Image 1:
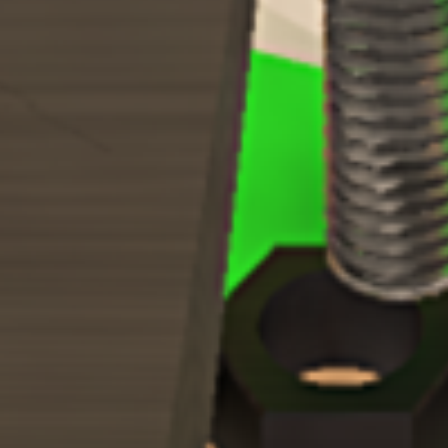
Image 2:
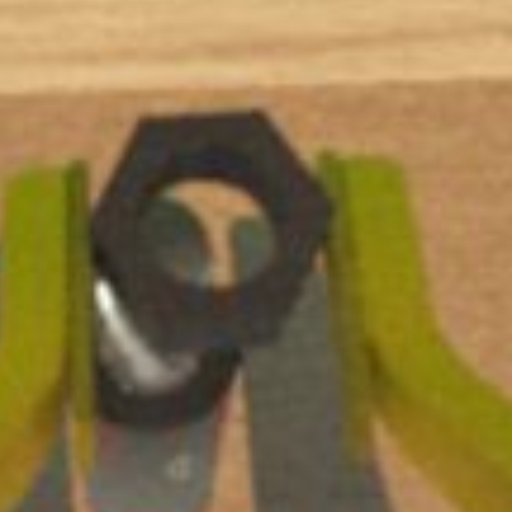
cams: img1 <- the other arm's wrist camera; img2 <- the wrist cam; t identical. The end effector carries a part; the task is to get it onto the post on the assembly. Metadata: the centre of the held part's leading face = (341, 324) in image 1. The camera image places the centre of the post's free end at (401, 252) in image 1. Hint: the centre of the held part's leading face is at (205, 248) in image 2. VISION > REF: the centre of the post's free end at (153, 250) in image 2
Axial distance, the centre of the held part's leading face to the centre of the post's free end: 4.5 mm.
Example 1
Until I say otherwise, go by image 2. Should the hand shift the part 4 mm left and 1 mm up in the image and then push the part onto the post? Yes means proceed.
Yes. It's already straight, so go ahead.
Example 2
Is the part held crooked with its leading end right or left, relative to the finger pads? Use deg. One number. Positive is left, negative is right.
2
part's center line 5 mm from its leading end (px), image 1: (339, 385)
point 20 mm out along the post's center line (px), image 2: (154, 176)
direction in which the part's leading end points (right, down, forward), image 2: [-0.01, 0.44, 0.90]
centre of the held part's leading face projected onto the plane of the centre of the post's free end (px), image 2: (203, 263)
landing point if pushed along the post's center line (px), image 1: (340, 267)
